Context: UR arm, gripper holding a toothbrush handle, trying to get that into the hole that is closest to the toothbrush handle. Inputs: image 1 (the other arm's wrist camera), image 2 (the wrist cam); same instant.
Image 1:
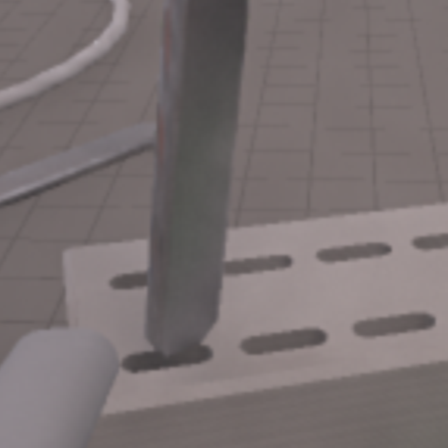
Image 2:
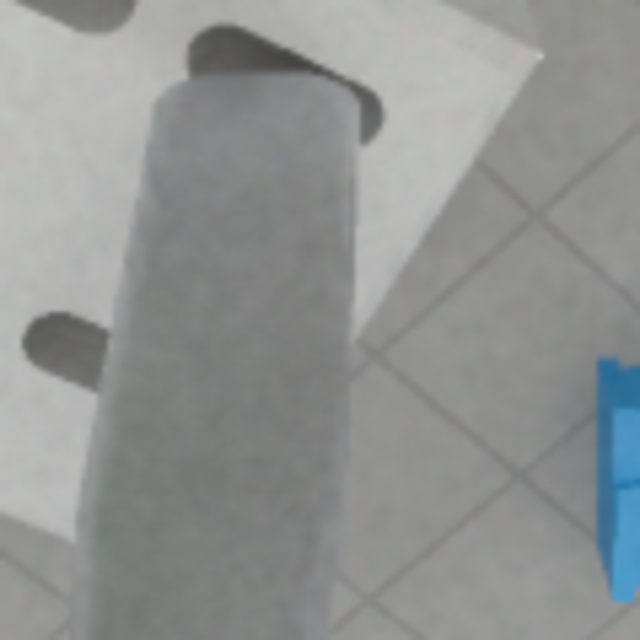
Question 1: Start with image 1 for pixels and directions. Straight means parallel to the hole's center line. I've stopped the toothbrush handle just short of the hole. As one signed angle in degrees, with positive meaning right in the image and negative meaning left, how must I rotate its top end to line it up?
-7°

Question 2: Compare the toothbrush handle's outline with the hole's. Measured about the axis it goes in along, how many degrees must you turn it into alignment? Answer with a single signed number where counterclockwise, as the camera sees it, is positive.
-30 degrees

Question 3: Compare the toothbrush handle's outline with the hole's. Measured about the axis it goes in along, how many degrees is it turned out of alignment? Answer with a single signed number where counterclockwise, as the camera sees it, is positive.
+30 degrees

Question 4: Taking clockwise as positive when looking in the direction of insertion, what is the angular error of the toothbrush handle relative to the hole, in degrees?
-30°

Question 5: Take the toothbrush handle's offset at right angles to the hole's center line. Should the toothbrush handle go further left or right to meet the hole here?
left

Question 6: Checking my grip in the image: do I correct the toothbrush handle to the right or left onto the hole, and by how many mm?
Left, 2 mm

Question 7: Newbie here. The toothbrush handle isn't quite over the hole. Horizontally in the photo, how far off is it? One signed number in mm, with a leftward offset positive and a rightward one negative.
-2 mm
